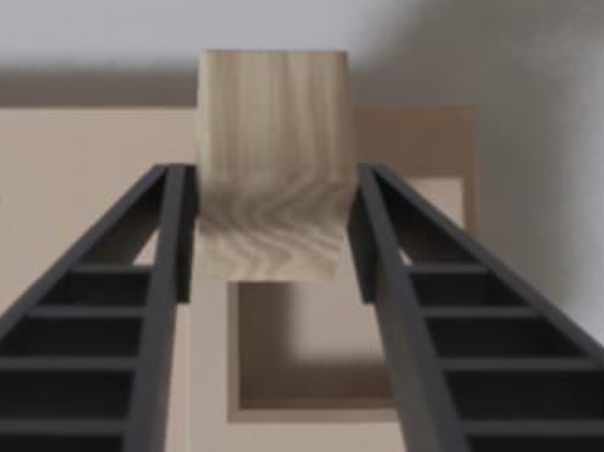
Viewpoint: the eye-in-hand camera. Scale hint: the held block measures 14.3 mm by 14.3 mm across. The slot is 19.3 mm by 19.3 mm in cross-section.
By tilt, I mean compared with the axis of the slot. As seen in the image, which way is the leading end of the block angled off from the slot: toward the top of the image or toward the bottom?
bottom
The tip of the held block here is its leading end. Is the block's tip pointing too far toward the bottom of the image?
Yes
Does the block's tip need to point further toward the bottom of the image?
No
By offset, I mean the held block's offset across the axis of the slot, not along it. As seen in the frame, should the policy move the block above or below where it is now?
Below
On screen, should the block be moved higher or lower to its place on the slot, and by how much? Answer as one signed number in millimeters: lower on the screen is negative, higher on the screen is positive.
-10.5 mm
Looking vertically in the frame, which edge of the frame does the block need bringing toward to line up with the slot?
The bottom edge
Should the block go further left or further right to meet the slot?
right
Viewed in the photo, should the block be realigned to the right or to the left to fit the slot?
Right
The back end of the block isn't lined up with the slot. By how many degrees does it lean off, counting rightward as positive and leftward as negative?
+2°
